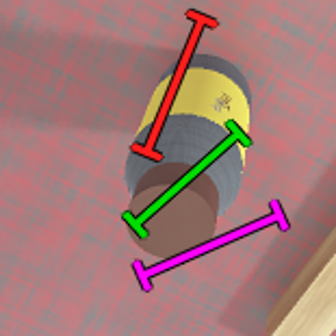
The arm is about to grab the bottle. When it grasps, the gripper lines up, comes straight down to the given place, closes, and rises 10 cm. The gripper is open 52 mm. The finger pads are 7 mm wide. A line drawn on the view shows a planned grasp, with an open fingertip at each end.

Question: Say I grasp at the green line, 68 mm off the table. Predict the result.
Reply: It's held firmly, and lifts cleanly.
